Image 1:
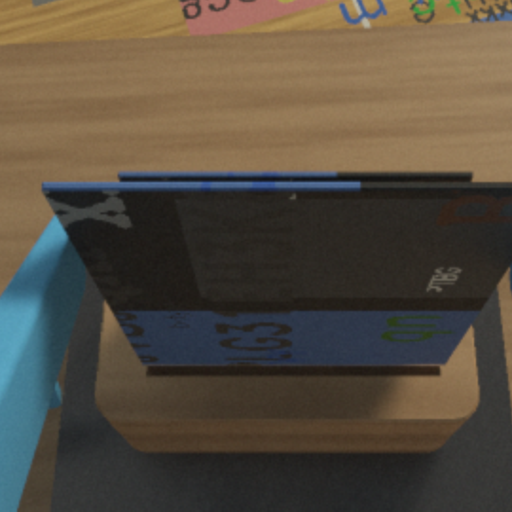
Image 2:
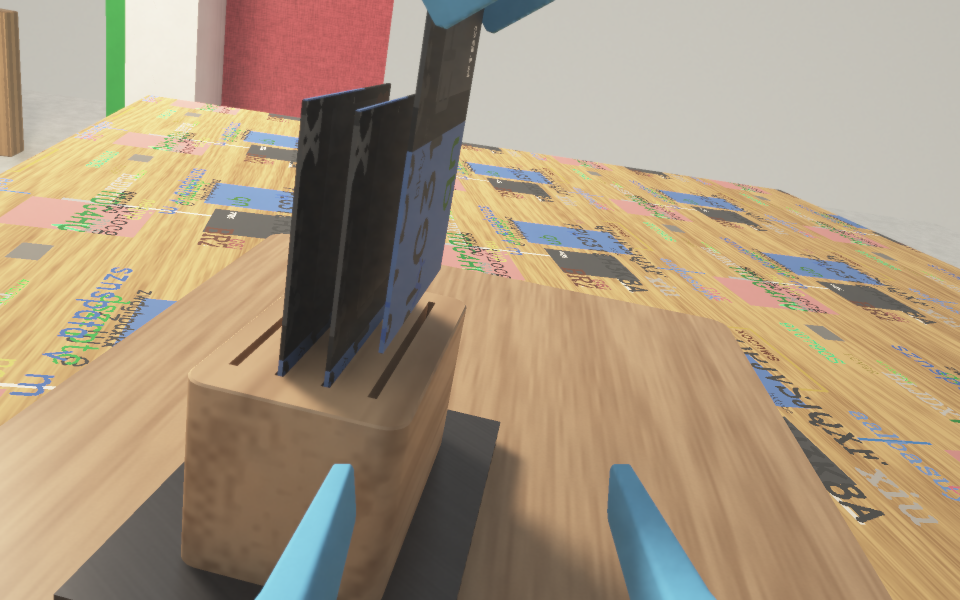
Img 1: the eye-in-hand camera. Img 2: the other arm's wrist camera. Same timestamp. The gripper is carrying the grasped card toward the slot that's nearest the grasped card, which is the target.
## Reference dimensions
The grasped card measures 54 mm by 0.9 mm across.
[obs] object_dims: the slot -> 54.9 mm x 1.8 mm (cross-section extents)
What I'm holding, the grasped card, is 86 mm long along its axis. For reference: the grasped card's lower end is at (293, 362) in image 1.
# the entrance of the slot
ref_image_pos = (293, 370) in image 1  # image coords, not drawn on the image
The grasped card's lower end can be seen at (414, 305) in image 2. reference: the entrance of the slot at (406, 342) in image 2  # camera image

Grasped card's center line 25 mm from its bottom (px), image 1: (295, 328)
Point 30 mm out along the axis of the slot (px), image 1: (294, 332)
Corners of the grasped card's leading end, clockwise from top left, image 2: (435, 270), (439, 271), (385, 351), (380, 350)
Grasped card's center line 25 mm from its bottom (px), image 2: (431, 193)
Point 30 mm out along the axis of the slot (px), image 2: (427, 213)
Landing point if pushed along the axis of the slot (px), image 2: (408, 342)
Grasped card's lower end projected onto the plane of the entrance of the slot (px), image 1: (293, 372)
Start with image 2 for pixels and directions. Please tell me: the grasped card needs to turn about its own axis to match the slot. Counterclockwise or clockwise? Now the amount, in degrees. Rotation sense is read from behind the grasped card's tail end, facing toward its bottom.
0°
